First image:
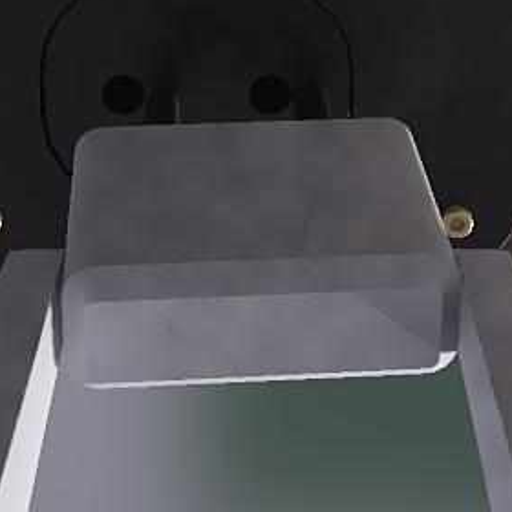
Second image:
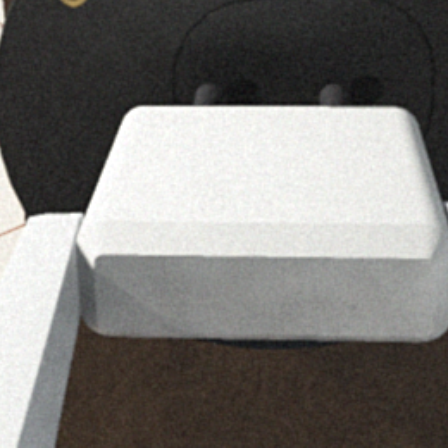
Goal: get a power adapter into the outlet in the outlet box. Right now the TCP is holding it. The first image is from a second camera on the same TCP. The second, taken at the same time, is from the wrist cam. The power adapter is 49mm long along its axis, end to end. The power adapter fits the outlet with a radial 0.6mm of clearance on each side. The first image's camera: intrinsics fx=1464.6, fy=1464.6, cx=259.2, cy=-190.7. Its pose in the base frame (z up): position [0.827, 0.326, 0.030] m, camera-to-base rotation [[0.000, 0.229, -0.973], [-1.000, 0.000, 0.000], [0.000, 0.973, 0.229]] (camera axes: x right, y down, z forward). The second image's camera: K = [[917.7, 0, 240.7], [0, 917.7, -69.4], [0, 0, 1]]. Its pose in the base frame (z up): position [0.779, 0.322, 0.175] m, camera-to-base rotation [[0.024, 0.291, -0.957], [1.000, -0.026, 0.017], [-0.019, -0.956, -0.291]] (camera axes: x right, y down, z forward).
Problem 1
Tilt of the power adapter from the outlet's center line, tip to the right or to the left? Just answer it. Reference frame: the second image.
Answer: right
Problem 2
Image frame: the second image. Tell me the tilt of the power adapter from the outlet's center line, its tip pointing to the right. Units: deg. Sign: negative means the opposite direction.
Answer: 4
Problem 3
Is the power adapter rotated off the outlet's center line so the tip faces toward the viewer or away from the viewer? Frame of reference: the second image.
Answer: away
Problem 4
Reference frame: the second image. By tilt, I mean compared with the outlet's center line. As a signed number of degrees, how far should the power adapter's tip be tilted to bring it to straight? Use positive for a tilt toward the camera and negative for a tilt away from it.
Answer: +4°
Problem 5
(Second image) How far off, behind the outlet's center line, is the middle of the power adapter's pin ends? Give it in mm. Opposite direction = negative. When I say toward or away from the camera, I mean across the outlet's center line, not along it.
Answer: -0.9
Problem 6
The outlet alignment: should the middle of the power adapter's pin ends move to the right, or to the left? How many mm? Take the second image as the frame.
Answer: right, 5.0 mm
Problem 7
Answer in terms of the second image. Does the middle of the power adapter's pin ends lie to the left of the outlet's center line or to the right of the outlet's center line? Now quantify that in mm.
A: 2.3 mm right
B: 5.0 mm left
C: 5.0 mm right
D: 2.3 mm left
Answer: B
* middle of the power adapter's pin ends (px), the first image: (235, 99)
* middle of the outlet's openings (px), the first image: (196, 94)
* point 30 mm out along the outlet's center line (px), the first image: (185, 209)
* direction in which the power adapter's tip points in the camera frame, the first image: [-0.07, -0.28, 0.96]
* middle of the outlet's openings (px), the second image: (304, 93)
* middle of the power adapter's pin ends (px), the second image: (272, 95)
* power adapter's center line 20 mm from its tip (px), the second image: (269, 158)
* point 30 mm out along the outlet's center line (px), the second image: (326, 205)
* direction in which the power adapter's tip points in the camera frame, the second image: [0.05, -0.24, 0.97]
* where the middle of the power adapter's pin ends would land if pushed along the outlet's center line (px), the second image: (271, 92)
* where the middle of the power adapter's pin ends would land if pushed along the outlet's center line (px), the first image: (235, 96)
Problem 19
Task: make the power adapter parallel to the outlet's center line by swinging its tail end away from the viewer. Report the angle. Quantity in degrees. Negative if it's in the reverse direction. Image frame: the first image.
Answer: -3
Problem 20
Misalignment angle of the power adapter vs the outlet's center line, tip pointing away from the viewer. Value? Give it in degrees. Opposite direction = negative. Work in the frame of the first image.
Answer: -3
